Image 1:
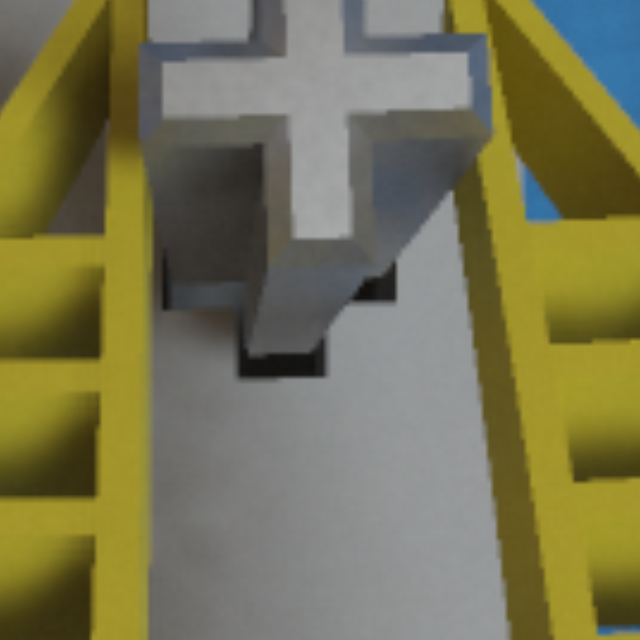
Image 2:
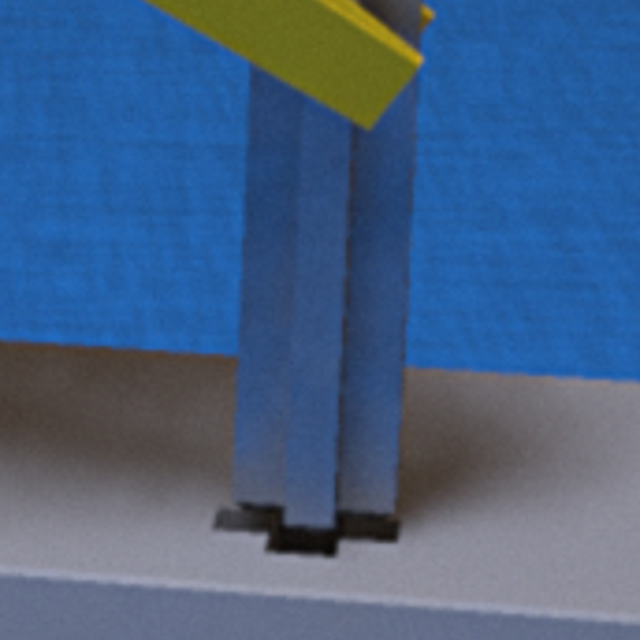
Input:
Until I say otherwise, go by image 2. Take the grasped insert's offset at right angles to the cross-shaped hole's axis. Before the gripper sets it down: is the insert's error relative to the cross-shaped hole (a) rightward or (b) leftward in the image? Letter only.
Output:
a
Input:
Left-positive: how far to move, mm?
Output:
0.7 mm
